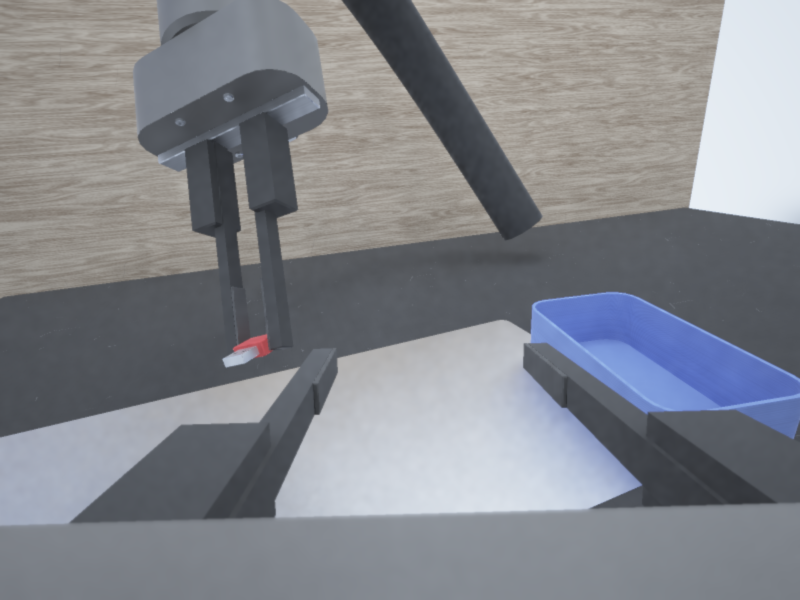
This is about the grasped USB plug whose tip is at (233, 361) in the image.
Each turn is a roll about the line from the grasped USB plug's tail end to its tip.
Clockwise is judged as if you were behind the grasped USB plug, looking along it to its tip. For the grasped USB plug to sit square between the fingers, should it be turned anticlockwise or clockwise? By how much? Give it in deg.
0°
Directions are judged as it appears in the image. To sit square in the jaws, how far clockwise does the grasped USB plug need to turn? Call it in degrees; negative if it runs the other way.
0
